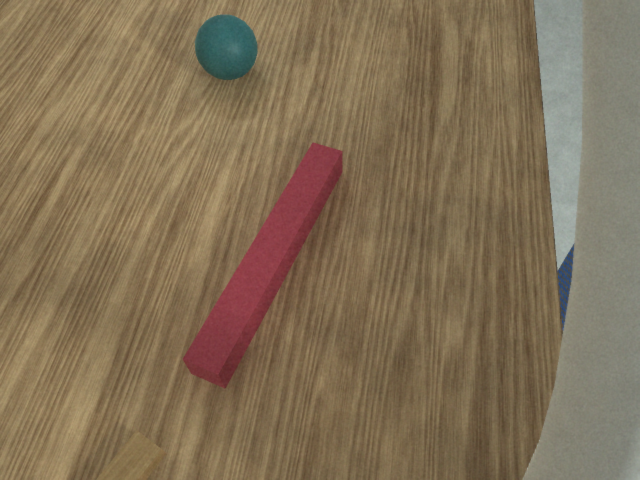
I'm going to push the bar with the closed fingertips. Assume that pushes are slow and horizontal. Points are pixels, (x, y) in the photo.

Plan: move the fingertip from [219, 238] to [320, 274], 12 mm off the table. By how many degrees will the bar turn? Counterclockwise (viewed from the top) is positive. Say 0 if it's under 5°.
18
